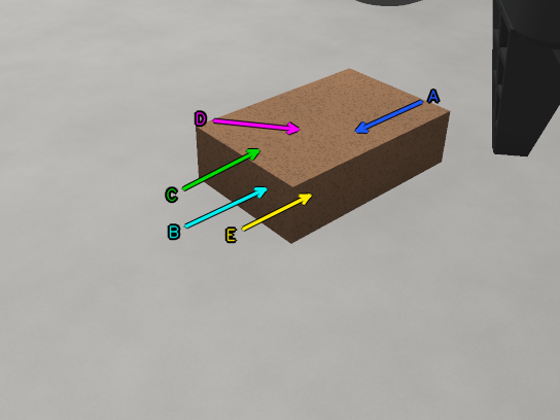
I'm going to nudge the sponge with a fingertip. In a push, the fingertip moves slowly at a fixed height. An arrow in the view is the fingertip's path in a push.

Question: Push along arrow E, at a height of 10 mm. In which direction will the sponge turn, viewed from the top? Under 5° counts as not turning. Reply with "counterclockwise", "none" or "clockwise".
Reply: counterclockwise
